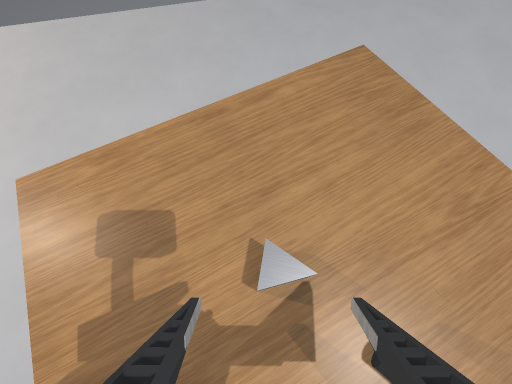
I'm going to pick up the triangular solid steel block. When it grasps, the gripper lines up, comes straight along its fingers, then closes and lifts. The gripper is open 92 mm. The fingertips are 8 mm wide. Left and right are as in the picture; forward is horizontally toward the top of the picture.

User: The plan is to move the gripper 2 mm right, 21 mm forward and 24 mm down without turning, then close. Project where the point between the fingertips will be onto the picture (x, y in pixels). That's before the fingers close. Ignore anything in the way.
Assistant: (274, 271)

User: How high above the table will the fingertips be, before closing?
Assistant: 22 mm

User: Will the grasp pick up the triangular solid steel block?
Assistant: Yes.
